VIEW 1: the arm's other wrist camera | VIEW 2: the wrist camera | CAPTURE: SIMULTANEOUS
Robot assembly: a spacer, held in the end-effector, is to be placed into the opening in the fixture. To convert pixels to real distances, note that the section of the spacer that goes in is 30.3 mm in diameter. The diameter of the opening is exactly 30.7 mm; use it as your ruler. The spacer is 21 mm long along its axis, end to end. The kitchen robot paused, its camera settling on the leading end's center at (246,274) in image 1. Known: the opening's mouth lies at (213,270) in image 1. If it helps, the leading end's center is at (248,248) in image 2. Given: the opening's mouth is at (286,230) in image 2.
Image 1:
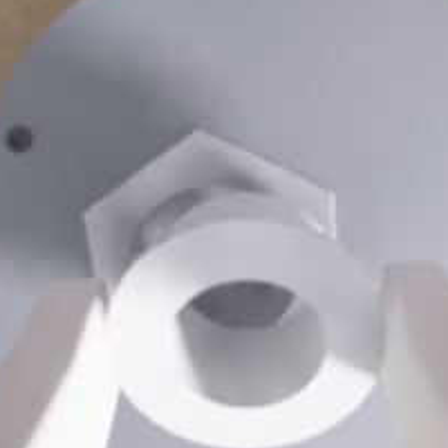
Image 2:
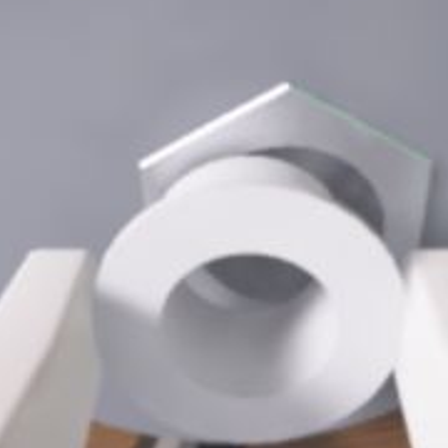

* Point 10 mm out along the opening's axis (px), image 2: (288,272)
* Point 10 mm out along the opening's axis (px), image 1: (210,293)
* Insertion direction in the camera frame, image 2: [0.01, -0.67, 0.74]
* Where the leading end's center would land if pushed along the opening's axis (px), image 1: (246,265)
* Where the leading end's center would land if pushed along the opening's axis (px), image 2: (249,232)
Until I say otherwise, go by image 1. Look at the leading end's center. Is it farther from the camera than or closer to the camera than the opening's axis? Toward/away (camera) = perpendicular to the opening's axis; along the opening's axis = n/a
Closer
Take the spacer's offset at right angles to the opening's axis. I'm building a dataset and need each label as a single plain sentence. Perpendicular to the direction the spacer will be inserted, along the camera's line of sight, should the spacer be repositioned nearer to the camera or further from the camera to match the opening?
It should be repositioned further from the camera.
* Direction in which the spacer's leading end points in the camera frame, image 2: [0.00, -0.56, 0.83]
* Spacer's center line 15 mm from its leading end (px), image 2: (248,303)
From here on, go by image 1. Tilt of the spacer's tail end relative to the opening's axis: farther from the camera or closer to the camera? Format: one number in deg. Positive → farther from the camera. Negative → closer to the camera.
+8
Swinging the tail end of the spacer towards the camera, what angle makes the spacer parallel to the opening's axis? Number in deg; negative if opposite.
+8
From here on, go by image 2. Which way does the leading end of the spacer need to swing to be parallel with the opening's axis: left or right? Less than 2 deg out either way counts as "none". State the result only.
none
